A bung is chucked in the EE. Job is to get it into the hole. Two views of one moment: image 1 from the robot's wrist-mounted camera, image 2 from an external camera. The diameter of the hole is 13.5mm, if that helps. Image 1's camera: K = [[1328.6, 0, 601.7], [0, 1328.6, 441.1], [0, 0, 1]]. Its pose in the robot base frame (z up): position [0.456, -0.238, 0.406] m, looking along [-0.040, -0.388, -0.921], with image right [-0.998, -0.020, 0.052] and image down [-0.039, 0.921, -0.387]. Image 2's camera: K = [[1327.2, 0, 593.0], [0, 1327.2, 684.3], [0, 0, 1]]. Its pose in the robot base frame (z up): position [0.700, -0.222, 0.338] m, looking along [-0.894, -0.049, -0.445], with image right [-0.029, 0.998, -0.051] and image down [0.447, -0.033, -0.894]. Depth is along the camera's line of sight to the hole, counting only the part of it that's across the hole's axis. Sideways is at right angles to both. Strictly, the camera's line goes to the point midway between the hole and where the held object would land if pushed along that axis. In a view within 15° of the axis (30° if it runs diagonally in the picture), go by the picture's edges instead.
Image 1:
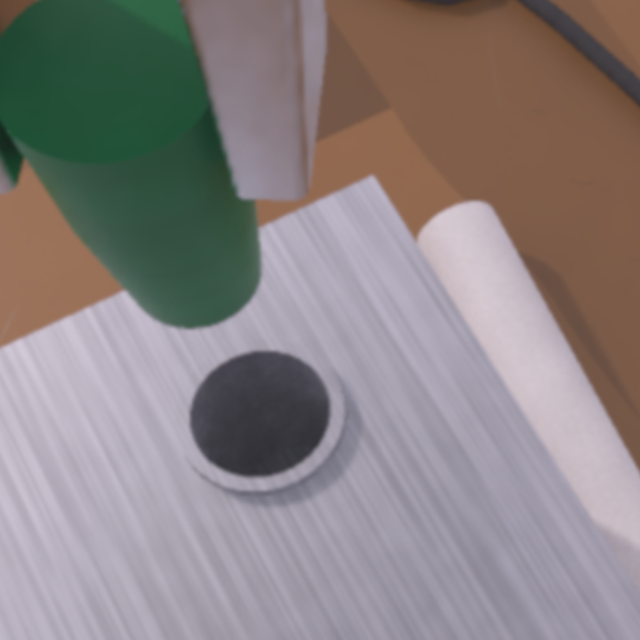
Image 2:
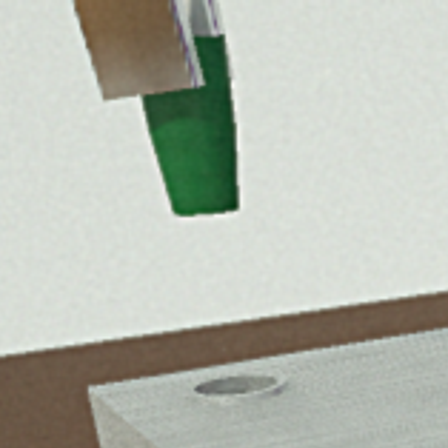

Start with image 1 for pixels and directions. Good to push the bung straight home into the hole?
Yes. It's lined up and straight, so guide it straight in.
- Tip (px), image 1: (196, 271)
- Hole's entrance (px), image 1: (260, 412)
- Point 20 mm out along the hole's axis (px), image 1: (215, 314)
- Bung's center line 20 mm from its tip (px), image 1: (125, 112)
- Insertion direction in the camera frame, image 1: [-0.05, 0.39, 0.92]
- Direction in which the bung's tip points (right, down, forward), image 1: [-0.06, 0.39, 0.92]
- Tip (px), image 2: (206, 212)
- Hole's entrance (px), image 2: (236, 385)
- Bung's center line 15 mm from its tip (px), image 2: (188, 107)
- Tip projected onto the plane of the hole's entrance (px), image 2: (236, 385)
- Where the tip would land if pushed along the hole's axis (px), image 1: (260, 412)
